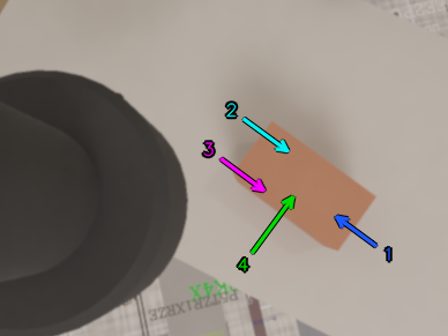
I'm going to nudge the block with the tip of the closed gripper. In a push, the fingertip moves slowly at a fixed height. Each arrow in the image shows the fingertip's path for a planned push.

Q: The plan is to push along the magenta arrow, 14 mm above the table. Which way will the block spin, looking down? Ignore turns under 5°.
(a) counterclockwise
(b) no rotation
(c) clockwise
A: a
